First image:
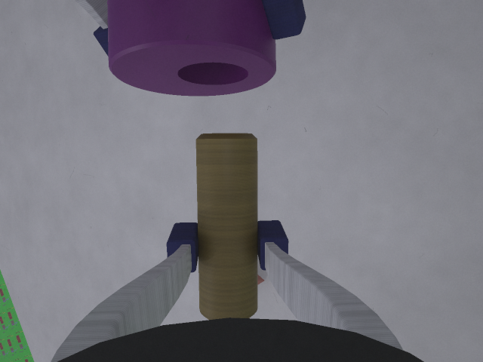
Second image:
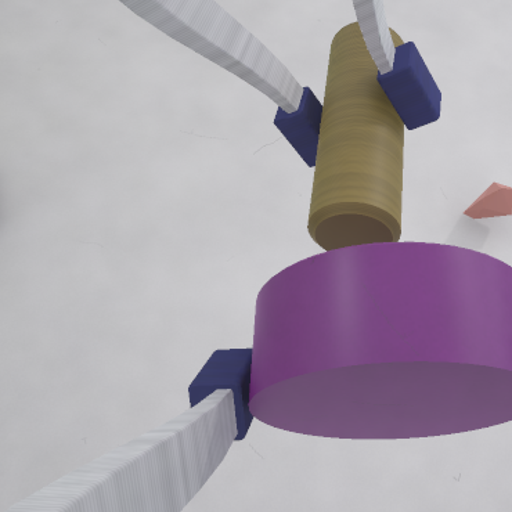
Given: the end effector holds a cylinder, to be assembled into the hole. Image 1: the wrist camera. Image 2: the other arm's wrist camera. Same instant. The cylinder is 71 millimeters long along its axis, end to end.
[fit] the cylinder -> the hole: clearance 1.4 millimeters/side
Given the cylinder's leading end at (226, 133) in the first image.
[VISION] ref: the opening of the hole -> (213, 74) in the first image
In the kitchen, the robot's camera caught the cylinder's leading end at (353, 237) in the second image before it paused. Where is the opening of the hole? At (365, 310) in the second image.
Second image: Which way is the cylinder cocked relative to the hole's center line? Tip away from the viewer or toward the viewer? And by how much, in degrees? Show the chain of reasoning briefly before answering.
Tip at (353, 237)
50 mm back along its center line: (365, 97)
If it were straight, that would be at (353, 85)
The difference has a component of 11.4 px away from the viewer
At about 2.46 px/mm, that's 11.4 / 2.46 = 4.6 mm
Its rear end leans asin(4.6 / 50) = 5° that way, so its tip points toward the viewer
So: 5° toward

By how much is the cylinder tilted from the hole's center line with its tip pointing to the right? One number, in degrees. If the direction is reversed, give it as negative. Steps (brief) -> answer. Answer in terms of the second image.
Tip at (353, 237)
50 mm back along its center line: (365, 97)
If it were straight, that would be at (353, 85)
The difference has a component of 11.9 px to the right
At about 3.48 px/mm, that's 11.9 / 3.48 = 3.4 mm
Its rear end leans asin(3.4 / 50) = 4° that way, so its tip points to the left
So: -4

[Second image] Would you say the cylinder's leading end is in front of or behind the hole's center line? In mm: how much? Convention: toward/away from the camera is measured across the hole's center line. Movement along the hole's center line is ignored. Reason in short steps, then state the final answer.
The second image: tip at (353, 237), hole at (365, 310)
The first image: tip at (226, 133), hole at (213, 74)
Let g be the gap along the axis, d the offset away from the second image's camera, and s the offset to the right in the second image
s ≈ -2.6 mm
In the second image it looks 18.3 mm out along the axis: 0.92 g - 0.39 d = 18.3
In the first image it looks 21.5 mm out along the axis: 0.95 g + 0.25 d + 0.17 s = 21.5
Solving: g = 21.9 mm, d = 4.7 mm
So: 4.7 mm behind
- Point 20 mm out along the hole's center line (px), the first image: (214, 128)
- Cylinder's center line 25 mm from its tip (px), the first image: (227, 198)
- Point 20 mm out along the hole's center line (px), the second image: (364, 234)
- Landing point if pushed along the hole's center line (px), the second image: (354, 318)
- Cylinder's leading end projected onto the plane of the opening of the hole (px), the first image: (225, 76)

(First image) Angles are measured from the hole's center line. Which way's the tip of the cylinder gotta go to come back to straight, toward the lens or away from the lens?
Away
